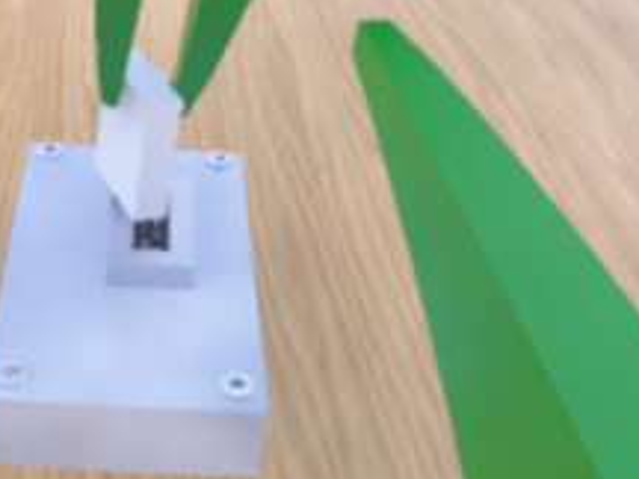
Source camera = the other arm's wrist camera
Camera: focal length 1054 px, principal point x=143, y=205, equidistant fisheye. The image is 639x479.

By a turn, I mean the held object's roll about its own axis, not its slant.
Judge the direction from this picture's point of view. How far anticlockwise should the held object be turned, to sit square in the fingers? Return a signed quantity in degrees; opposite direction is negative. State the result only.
-22
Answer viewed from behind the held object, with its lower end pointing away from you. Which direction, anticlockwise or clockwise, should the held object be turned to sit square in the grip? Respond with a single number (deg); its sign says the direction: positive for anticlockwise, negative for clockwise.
-22
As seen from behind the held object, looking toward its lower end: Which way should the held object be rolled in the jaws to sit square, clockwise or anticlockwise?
Clockwise
